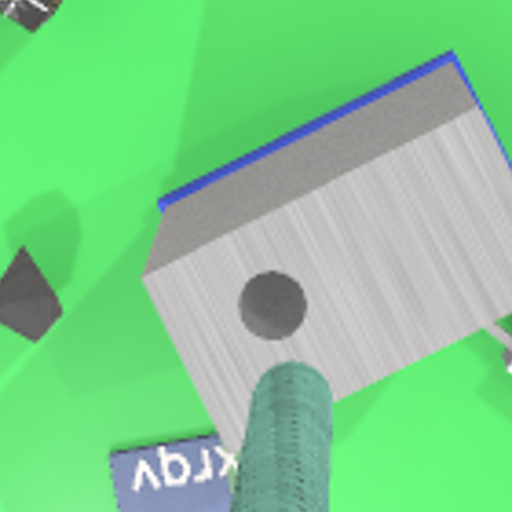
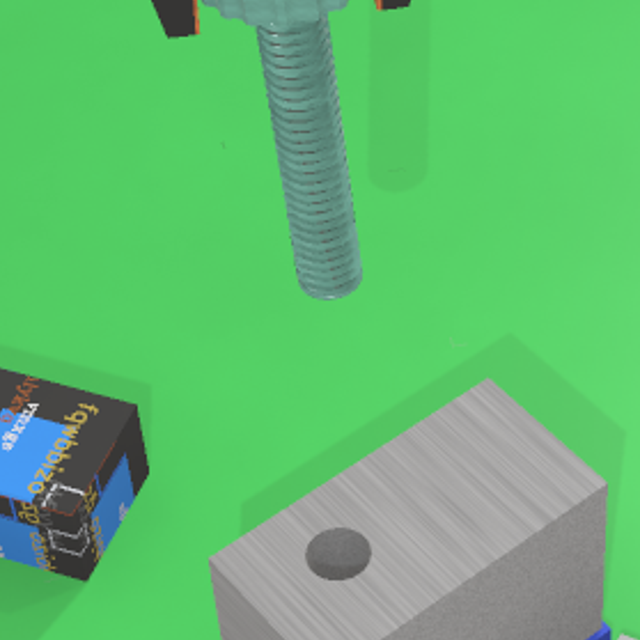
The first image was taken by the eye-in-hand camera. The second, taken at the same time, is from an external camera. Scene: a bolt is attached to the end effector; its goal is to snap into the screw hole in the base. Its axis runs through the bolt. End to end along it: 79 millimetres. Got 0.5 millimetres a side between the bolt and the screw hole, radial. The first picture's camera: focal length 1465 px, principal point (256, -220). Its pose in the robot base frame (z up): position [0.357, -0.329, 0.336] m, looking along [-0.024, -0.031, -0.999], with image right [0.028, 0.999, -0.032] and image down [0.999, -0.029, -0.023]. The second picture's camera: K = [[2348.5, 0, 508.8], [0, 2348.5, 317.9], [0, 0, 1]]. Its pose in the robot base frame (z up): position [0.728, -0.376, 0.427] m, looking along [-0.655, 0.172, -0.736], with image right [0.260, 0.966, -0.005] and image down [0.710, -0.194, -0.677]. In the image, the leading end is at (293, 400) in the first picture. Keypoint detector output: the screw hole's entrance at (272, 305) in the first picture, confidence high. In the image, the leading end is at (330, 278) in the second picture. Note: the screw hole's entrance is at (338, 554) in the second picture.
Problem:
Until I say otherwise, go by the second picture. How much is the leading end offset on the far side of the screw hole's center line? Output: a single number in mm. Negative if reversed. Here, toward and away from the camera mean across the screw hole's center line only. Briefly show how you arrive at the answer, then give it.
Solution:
The second picture: leading end at (330, 278), screw hole at (338, 554)
The first picture: leading end at (293, 400), screw hole at (272, 305)
Let g be the gap along the axis, d the offset away from the second picture's camera, and s the offset to the right in the second picture
s ≈ 3.3 mm
In the second picture it looks 48.8 mm out along the axis: 0.6 g + 0.8 d = 48.8
In the first picture it looks 12.6 mm out along the axis: 0.32 g - 0.95 d + 0.05 s = 12.6
Solving: g = 68.2 mm, d = 9.9 mm
So: 9.9

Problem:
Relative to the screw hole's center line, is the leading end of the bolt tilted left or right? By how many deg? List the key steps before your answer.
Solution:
Leading end at (330, 278)
50 mm back along its center line: (298, 62)
If it were straight, that would be at (311, 66)
The difference has a component of 13.2 px left
At about 6.16 px/mm, that's 13.2 / 6.16 = 2.1 mm
Its rear end leans asin(2.1 / 50) = 2° that way, so its leading end points right
So: Right, 2°

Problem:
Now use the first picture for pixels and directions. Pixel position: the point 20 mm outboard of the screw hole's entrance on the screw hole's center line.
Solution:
(270, 343)

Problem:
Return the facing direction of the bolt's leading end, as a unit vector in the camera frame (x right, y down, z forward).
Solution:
[0.07, 0.05, 1.00]

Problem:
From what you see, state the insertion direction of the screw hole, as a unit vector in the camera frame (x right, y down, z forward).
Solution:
[0.03, 0.02, 1.00]

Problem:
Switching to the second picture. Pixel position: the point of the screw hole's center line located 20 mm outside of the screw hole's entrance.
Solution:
(332, 490)

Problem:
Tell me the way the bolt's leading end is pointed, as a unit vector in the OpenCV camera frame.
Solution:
[0.05, 0.69, 0.72]

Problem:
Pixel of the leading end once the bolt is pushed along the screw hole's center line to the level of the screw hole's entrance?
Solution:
(351, 513)

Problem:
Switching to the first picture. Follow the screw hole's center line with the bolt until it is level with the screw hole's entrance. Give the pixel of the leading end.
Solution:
(295, 257)

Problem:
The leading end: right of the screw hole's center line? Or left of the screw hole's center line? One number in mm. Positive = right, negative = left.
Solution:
4.0

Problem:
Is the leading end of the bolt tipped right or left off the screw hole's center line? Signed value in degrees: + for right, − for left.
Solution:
2

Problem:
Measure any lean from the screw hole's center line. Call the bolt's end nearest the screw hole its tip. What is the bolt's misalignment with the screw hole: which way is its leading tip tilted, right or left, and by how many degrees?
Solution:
Right, 2 degrees
